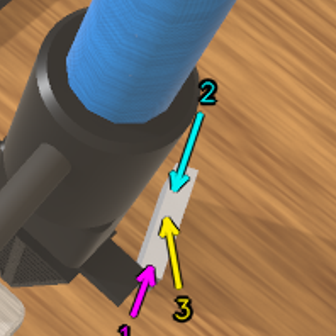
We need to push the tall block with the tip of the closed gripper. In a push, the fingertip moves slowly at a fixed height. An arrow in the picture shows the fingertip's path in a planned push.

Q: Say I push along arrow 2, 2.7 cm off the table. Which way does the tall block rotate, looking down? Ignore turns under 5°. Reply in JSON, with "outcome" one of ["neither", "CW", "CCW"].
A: {"outcome": "neither"}

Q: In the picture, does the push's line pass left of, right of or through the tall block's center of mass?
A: Through it

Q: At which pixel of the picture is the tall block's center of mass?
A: (161, 230)

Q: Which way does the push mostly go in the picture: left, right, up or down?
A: down

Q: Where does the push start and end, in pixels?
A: From (200, 114) to (175, 188)
